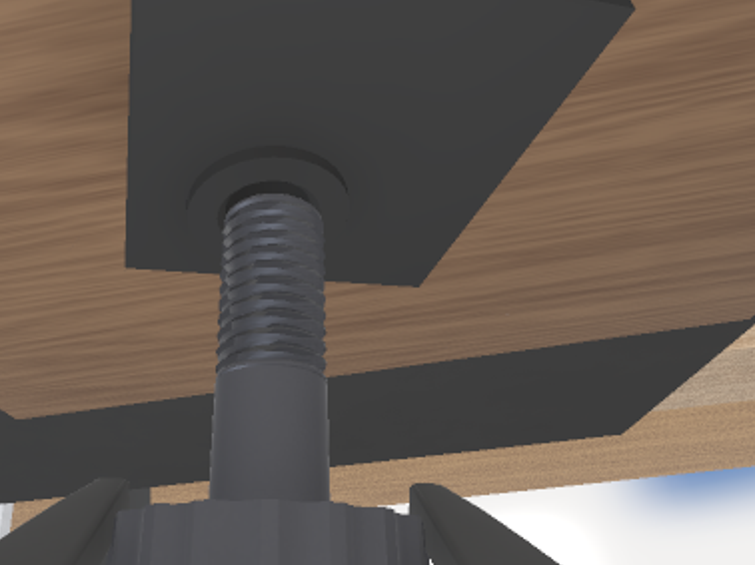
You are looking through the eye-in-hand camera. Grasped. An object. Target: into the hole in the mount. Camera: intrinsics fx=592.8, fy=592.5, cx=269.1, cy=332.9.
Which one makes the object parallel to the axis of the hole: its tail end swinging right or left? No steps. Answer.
right

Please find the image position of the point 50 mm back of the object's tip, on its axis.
(269, 477)

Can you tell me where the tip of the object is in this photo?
(273, 222)

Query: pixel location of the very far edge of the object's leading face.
(276, 247)

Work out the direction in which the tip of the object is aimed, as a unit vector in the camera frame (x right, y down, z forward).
[0.02, -0.91, 0.42]

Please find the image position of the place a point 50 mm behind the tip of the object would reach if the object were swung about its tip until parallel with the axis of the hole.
(299, 470)

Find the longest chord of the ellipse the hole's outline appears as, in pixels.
86 px

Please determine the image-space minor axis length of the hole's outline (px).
56 px

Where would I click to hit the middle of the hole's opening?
(268, 217)

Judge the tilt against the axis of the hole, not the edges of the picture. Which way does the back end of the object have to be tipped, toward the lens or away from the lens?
Toward the lens

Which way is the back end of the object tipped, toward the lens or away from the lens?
Away from the lens

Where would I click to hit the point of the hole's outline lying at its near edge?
(265, 187)

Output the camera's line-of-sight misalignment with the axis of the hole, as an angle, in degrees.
50°

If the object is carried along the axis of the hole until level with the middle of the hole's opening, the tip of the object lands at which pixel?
(267, 161)

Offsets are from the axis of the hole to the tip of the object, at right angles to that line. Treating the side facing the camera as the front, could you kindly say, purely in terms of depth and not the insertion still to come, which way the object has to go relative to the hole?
Toward the back

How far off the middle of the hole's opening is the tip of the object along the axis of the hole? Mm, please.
16.6 mm
